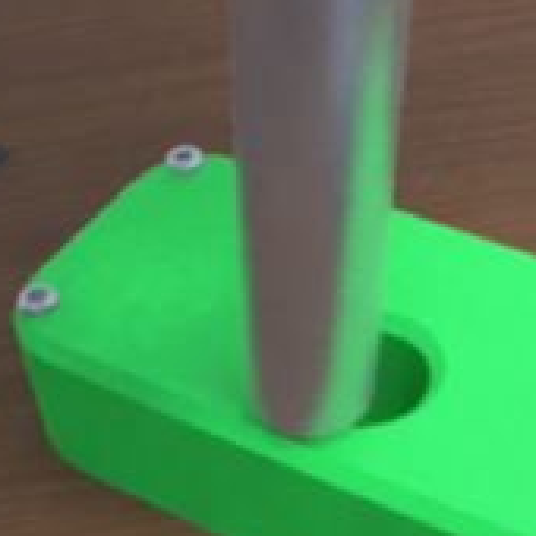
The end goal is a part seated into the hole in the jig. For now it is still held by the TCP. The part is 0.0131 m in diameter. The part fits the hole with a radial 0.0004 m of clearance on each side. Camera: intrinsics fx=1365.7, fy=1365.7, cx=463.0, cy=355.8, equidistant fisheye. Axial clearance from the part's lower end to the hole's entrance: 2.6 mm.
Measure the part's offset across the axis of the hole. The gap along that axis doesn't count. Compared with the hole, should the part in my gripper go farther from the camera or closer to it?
It should go farther from the camera.

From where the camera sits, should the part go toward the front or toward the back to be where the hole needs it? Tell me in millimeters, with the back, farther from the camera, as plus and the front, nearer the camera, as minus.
+4 mm

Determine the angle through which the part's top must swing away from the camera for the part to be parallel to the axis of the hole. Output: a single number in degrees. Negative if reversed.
11

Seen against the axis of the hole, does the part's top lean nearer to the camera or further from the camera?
Nearer

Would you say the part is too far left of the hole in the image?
Yes

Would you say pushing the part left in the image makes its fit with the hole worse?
Yes

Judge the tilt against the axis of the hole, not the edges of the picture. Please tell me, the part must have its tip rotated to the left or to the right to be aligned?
To the right.

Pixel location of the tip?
(309, 381)

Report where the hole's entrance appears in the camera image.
(363, 366)

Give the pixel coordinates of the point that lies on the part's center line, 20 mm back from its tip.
(312, 255)

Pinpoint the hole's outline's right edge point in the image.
(430, 360)

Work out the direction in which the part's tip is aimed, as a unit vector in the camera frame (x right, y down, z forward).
[-0.10, 0.57, 0.82]

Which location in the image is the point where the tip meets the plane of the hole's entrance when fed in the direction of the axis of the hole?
(311, 399)

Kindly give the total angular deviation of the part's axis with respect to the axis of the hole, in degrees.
12°
